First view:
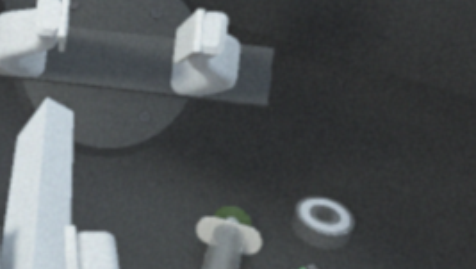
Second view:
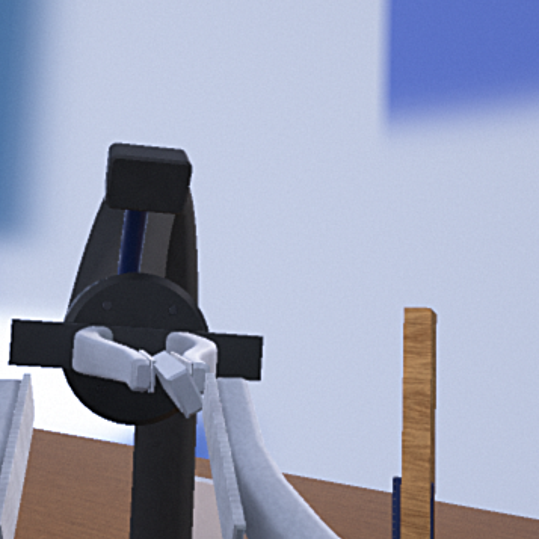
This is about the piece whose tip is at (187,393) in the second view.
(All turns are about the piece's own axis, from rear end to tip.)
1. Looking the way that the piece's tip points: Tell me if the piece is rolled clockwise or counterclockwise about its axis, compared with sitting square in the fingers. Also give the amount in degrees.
Clockwise, 31 degrees
